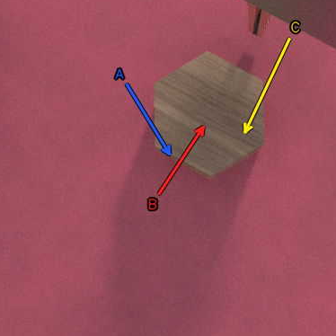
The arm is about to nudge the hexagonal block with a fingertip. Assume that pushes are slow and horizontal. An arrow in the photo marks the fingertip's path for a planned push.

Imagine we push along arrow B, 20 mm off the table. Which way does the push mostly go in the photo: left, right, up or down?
up

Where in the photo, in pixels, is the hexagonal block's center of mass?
(209, 118)

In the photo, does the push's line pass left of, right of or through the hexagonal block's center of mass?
Through it

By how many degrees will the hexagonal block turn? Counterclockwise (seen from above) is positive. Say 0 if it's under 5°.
0
